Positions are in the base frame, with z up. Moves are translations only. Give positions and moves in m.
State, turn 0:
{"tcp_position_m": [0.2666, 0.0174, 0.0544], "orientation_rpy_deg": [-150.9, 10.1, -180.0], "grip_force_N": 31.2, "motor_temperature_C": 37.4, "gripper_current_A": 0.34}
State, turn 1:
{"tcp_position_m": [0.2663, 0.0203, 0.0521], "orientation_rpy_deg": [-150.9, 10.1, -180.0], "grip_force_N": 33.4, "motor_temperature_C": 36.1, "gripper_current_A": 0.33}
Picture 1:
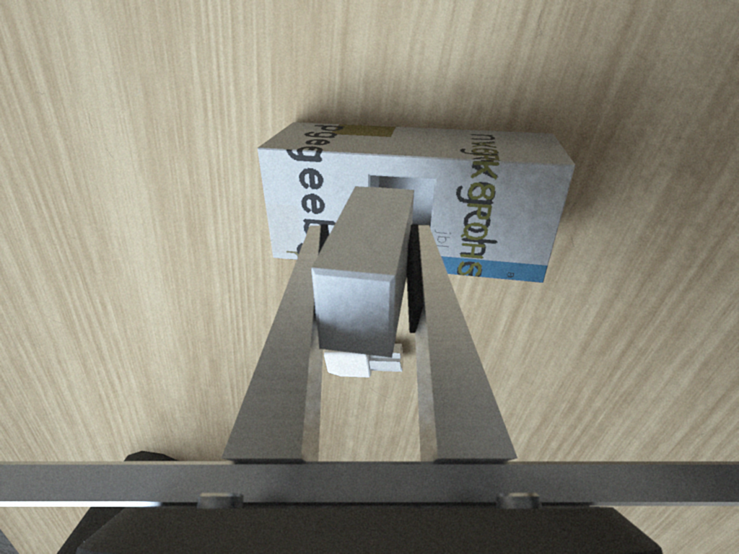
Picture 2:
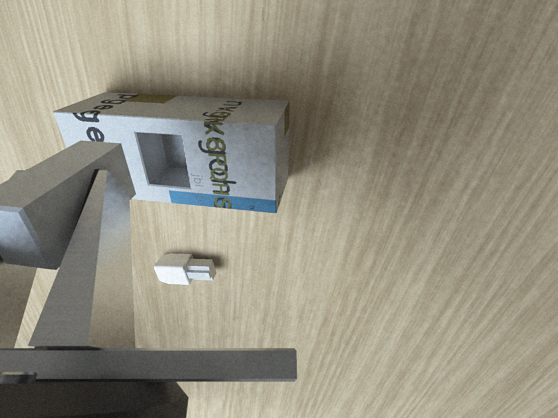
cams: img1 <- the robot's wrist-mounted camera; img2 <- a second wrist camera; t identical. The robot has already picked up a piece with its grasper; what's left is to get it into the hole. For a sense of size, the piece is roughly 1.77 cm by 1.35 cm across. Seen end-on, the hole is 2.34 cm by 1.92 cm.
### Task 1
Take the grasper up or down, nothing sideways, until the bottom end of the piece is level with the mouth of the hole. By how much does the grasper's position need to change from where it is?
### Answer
[0.0000, 0.0000, -0.0289]
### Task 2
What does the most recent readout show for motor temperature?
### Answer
36.1 C
